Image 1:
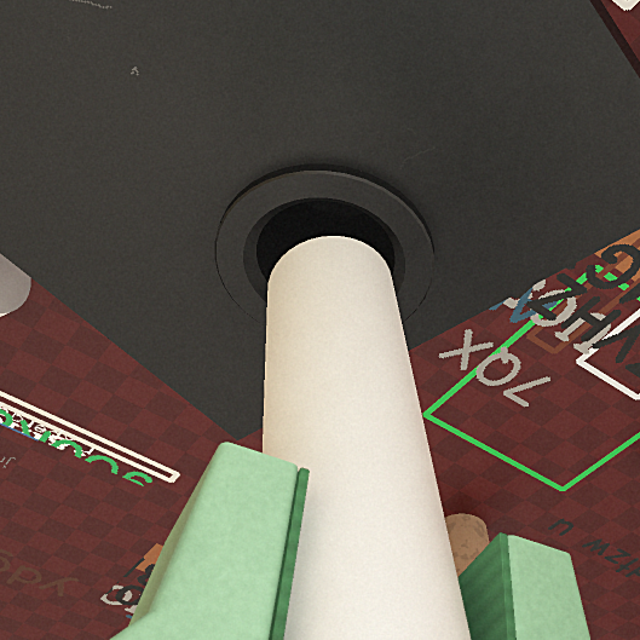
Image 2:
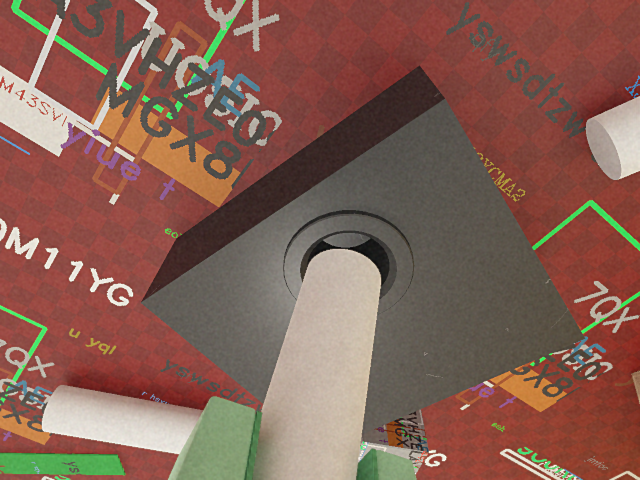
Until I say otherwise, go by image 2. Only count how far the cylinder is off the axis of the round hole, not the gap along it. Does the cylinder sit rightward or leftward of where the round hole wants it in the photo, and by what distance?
Leftward, 2 mm

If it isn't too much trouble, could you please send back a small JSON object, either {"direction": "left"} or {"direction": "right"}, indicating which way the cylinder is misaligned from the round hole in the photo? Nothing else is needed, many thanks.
{"direction": "left"}

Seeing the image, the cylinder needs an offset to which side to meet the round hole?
The right

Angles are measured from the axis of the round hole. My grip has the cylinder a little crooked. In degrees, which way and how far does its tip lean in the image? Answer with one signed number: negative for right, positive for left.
-9.9°

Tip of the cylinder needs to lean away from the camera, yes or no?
Yes

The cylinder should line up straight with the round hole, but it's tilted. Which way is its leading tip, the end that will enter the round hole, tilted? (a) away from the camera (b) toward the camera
b

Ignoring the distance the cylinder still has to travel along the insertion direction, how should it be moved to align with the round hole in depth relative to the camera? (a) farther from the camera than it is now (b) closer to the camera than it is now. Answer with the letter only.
a

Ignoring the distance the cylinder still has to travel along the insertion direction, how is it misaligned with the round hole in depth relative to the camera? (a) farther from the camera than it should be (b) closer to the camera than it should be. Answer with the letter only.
b

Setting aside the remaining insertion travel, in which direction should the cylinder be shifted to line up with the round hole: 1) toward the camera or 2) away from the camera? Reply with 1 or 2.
2
